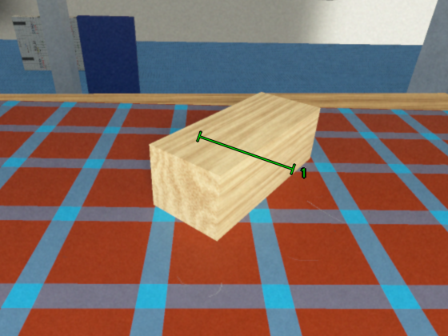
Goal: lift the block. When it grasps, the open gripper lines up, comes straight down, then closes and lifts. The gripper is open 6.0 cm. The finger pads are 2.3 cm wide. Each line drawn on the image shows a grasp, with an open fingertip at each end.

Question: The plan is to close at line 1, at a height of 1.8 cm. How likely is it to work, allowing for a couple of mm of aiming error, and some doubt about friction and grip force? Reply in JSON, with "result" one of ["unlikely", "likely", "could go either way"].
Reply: {"result": "likely"}
